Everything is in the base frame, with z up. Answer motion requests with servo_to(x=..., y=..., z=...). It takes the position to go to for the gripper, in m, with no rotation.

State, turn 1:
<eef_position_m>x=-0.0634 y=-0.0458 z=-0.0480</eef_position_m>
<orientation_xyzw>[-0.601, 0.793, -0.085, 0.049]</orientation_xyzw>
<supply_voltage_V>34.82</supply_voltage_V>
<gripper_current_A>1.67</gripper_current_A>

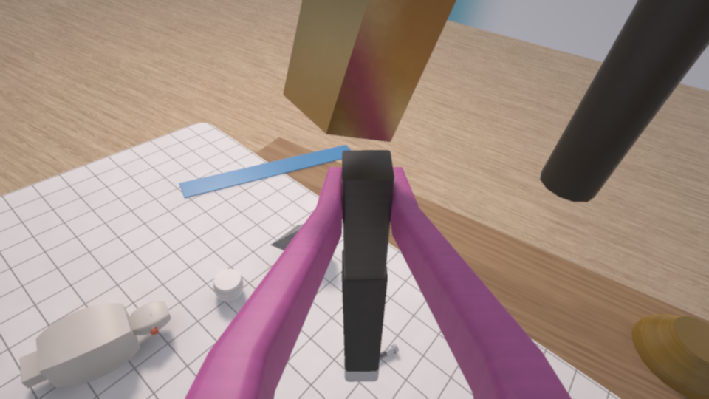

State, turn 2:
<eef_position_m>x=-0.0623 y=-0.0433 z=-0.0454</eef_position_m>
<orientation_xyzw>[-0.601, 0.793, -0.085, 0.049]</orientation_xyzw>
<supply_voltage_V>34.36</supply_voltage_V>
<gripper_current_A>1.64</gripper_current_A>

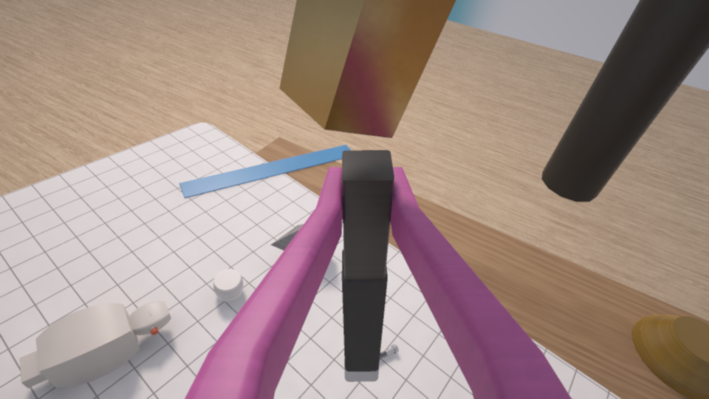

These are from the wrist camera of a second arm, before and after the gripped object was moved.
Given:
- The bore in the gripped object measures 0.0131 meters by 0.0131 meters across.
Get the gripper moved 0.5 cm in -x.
servo_to(x=-0.0673, y=-0.0433, z=-0.0454)
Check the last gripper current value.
1.64 A
